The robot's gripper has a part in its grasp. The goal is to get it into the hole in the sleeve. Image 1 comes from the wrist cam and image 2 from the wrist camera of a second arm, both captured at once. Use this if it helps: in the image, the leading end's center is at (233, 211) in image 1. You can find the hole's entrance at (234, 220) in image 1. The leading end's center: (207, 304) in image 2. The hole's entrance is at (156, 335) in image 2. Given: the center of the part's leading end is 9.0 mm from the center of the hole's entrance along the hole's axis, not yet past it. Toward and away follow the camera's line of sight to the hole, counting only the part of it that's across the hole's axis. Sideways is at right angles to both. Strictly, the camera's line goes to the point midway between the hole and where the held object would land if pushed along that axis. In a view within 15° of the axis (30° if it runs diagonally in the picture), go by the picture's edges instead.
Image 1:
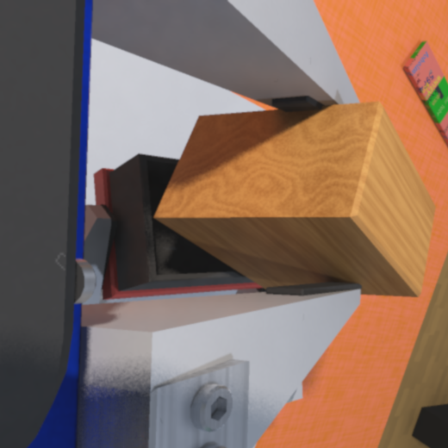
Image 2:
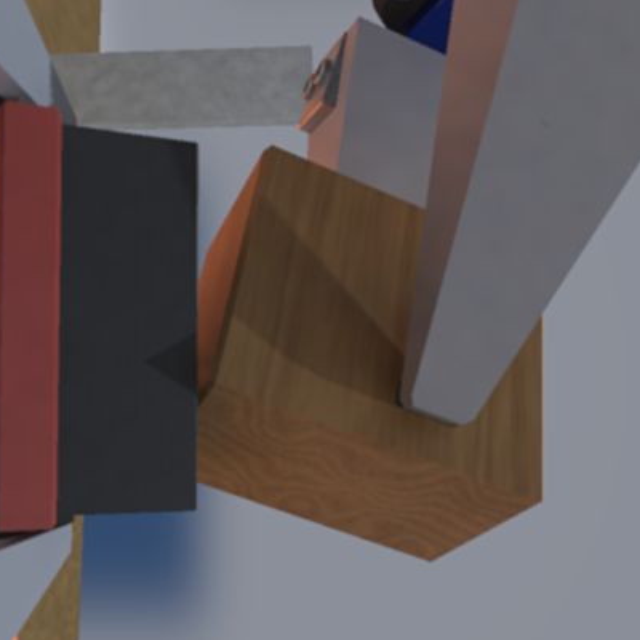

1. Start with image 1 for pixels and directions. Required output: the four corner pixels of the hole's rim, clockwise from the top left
(146, 160), (293, 179), (303, 268), (156, 275)

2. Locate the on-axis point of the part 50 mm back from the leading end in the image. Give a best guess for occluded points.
(391, 210)

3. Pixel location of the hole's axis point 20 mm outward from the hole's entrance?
(272, 206)

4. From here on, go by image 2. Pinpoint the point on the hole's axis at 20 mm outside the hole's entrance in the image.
(269, 340)

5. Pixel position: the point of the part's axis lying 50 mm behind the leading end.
(473, 405)

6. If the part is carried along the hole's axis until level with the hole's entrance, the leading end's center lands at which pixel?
(155, 301)

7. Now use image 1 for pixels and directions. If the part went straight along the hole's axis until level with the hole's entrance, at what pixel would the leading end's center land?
(217, 218)

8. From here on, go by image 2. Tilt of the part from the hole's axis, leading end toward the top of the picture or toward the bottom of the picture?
Up

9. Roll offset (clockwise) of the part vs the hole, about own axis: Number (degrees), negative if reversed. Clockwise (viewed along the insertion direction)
+24

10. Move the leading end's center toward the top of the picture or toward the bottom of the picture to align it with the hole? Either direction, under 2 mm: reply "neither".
Down

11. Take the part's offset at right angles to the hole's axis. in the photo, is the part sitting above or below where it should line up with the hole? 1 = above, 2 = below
1

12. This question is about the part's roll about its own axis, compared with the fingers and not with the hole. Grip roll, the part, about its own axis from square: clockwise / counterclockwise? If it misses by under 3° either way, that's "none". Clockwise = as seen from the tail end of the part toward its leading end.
Clockwise

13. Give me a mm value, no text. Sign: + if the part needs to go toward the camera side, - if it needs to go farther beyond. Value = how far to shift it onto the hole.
1.3

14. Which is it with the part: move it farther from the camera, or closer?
Move it closer to the camera, 1.3 mm.

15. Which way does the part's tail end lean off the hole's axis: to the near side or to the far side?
Near side

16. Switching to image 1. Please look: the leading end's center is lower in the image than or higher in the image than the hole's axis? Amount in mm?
Higher, 2.7 mm

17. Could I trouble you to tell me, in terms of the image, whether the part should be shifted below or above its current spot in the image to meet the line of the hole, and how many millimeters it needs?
Below, 2.7 mm
